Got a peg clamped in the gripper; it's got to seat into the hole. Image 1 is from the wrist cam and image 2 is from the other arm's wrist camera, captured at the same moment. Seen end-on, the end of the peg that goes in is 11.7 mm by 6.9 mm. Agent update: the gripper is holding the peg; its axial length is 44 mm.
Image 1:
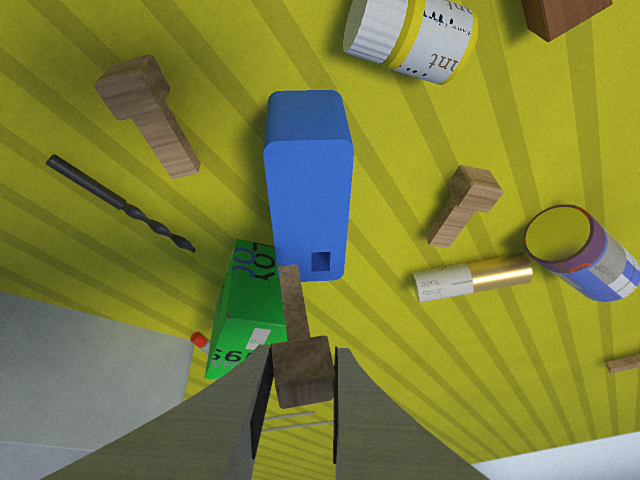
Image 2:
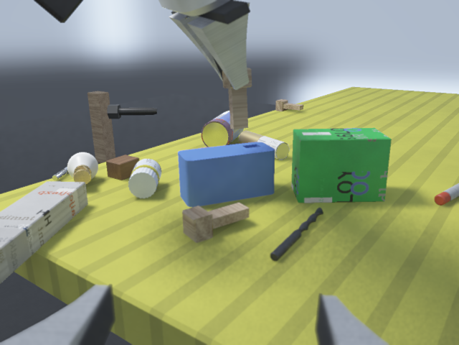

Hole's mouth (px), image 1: (320, 262)
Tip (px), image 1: (288, 275)
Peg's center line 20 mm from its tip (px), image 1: (296, 323)
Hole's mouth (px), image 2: (251, 146)
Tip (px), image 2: (239, 128)
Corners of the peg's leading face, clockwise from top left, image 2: (230, 128), (244, 127), (248, 127), (233, 129)
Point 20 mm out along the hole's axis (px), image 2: (251, 121)
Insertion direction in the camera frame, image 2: [0.01, 0.95, 0.31]
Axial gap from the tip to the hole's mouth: 19.0 mm
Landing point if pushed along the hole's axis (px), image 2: (239, 152)
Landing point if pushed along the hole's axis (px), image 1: (288, 238)
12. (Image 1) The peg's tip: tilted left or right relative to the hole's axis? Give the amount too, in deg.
6° left
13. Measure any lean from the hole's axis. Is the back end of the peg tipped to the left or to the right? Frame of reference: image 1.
right
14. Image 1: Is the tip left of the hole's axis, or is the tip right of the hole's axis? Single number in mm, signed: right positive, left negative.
-12.9
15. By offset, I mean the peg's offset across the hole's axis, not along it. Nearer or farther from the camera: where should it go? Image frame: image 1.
farther
